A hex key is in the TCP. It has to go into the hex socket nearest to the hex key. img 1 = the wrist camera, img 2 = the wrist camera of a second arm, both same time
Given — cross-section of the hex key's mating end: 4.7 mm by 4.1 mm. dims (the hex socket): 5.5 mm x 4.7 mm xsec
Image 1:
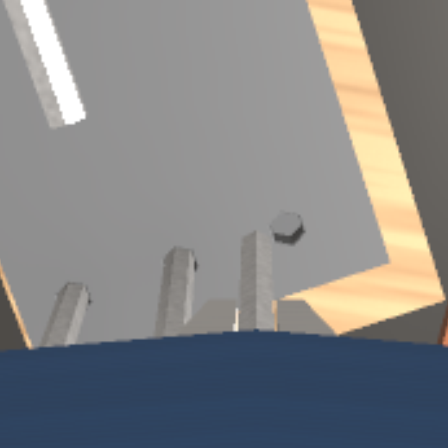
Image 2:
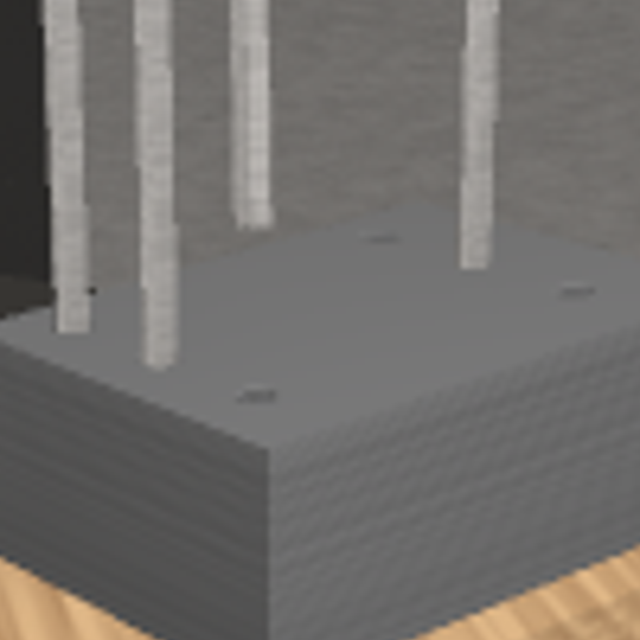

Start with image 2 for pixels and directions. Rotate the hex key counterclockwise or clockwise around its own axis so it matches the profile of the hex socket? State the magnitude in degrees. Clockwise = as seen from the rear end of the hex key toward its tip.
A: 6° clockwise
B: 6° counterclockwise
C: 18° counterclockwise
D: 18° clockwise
C
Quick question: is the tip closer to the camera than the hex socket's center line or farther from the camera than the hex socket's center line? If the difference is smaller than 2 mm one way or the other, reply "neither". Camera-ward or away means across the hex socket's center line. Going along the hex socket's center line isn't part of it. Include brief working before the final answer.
Image 2: tip at (254, 225), hex socket at (254, 395)
Image 1: tip at (256, 245), hex socket at (286, 228)
Let g be the gap along the axis, d the offset away from image 2's camera, and s the offset to the right in image 2
s ≈ 0.1 mm
In image 2 it looks 20.0 mm out along the axis: 0.94 g + 0.35 d = 20.0
In image 1 it looks -4.7 mm across the axis (right is positive): -0.83 d + 0.56 s = -4.7
Solving: g = 19.1 mm, d = 5.7 mm
Final answer: Farther
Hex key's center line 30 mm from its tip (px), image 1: (256, 309)
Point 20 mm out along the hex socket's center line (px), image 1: (293, 263)
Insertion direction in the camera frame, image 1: [-0.02, -0.23, 0.97]
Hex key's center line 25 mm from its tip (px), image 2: (249, 14)
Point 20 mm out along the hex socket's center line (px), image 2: (253, 233)
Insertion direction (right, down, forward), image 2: [0.07, 0.93, 0.37]
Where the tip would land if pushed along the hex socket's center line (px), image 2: (255, 378)
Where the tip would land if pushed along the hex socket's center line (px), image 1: (253, 214)
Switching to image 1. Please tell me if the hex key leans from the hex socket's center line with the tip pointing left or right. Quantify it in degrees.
Right, 1°
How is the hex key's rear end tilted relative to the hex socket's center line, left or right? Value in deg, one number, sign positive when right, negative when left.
-1
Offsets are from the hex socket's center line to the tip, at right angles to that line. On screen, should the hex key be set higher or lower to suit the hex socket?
lower
